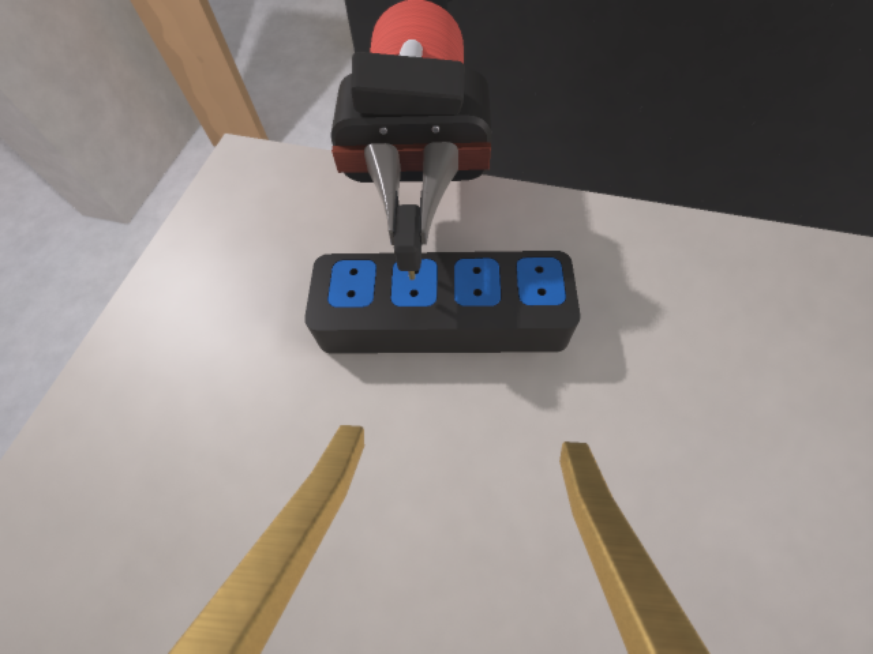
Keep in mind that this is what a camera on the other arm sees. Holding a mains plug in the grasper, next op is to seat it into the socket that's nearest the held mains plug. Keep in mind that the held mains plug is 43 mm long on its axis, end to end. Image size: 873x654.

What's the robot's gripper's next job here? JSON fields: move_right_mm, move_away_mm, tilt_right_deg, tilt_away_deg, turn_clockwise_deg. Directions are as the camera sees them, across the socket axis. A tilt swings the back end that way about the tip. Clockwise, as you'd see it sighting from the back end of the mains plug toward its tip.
{"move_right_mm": -0.4, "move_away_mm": -0.4, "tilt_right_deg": 0, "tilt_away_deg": 0, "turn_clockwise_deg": 0}
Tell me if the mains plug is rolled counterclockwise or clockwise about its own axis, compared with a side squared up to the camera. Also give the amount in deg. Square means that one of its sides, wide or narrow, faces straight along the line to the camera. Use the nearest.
8.7° clockwise
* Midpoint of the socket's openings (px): (414, 281)
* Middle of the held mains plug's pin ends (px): (412, 266)
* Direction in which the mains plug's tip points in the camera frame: [0.04, 0.47, 0.88]
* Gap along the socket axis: 18.5 mm
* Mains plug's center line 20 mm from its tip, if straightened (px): (410, 248)
